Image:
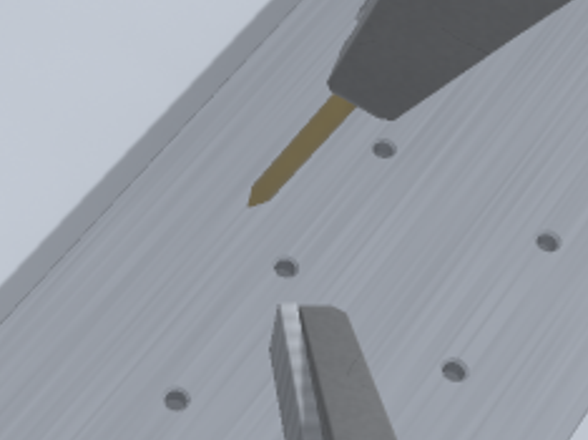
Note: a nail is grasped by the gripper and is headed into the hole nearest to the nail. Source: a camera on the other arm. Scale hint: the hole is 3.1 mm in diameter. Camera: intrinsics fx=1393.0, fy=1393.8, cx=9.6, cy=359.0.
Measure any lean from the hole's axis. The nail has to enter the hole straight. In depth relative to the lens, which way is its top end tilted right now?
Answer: Toward the lens

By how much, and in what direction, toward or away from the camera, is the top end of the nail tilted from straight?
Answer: 8° toward the camera

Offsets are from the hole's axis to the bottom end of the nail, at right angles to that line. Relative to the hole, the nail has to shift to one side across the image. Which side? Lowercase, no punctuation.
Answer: left

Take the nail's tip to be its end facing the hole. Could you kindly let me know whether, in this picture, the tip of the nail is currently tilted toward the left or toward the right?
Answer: The tip is tilted toward the left.

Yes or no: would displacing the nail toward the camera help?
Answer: Yes

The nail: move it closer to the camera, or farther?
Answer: Closer

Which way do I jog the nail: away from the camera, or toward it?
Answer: toward
